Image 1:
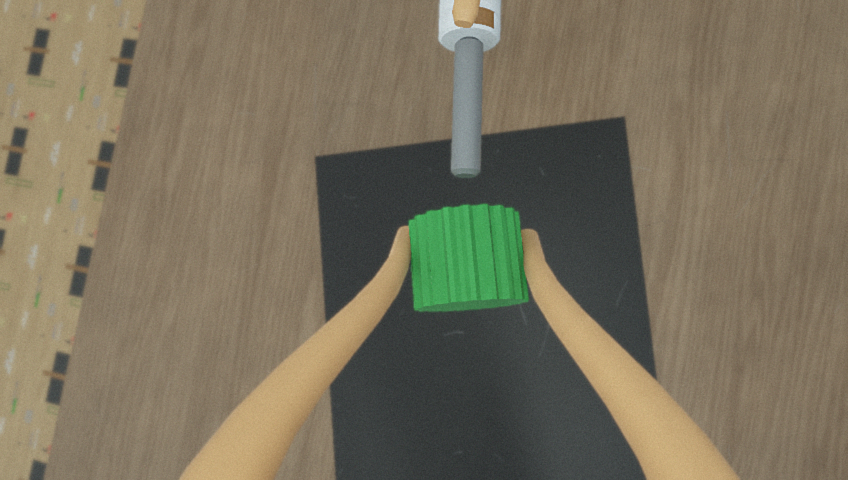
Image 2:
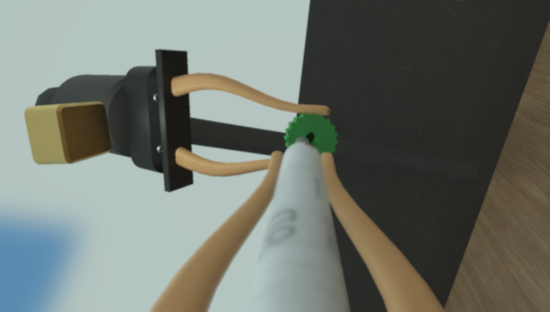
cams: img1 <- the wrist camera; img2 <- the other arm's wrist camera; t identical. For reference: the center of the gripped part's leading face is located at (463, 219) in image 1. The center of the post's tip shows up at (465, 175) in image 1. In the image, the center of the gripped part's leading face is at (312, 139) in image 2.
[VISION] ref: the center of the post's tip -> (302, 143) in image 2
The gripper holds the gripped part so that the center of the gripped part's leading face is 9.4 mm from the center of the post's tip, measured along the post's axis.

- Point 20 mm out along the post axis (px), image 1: (463, 263)
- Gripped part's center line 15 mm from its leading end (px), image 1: (469, 283)
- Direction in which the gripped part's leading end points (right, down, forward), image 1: [-0.07, -0.97, 0.22]
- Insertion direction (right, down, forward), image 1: [0.03, -0.99, 0.11]
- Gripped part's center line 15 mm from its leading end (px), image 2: (308, 137)
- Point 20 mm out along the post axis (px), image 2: (302, 135)
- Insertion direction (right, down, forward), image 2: [-0.08, 0.22, -0.97]
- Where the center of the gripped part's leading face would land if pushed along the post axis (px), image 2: (312, 143)
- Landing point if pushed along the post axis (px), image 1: (464, 180)
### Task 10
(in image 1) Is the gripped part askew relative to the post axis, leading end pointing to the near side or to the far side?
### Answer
Far side
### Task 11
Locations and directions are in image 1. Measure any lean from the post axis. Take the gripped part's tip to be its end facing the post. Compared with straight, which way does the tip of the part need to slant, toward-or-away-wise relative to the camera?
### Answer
Toward the camera
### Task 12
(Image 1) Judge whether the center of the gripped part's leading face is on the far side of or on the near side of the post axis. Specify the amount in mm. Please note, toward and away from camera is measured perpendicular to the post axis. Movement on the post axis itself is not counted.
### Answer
5 mm to the far side
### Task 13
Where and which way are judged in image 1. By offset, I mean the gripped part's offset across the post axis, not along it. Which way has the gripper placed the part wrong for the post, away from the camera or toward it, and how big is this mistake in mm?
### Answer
Away from the camera, 5 mm.
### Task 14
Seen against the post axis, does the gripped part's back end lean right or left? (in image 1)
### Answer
Right
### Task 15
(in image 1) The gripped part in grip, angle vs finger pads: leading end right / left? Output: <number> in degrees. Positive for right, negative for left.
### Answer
-7
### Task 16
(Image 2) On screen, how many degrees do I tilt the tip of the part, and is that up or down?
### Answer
7°, down
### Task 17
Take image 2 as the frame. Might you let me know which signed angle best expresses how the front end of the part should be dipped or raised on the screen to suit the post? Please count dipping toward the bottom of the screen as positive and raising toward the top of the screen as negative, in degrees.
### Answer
+7°
